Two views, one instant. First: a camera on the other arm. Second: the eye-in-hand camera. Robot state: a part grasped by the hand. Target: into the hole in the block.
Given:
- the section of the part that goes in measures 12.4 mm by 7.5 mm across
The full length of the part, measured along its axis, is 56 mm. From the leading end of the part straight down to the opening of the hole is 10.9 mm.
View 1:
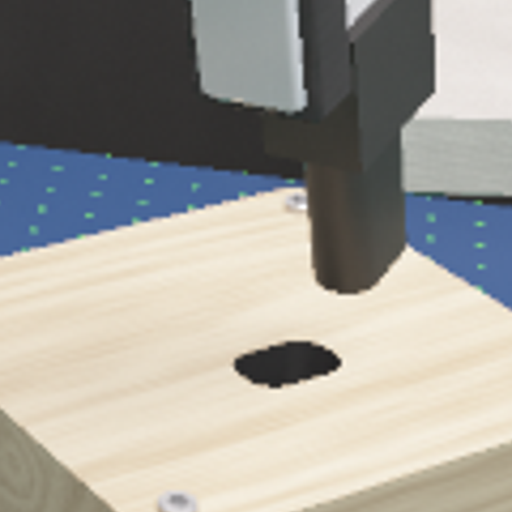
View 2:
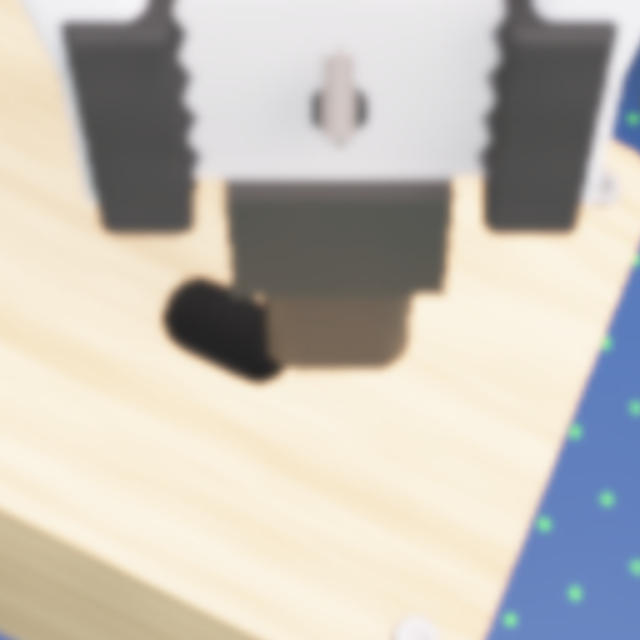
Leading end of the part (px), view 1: [360, 262]
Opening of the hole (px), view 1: [287, 363]
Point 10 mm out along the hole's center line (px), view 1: [300, 285]
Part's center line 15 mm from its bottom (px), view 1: [352, 148]
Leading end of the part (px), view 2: [338, 334]
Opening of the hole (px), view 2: [229, 330]
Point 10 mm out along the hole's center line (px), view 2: [250, 293]
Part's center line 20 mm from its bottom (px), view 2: [339, 221]
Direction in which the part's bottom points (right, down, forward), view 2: [0.01, 0.51, 0.86]
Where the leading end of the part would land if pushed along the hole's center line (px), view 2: [310, 372]
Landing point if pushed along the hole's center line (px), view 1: [344, 347]
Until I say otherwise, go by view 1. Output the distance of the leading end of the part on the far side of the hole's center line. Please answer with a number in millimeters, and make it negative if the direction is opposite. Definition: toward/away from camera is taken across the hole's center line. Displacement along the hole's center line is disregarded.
6
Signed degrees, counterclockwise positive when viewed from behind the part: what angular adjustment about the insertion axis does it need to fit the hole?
-23
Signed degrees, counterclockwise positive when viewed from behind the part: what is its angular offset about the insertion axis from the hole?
+23
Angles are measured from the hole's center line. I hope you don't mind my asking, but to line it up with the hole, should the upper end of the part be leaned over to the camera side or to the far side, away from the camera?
Far side
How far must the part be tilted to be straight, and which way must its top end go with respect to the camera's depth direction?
10 degrees, top end away from the camera
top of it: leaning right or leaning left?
left
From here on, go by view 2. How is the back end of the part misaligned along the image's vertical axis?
Tilted up
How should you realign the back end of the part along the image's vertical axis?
Tilt it down
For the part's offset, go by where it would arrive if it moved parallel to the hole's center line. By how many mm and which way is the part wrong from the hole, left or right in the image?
8 mm right
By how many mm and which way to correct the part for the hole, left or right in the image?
8 mm left
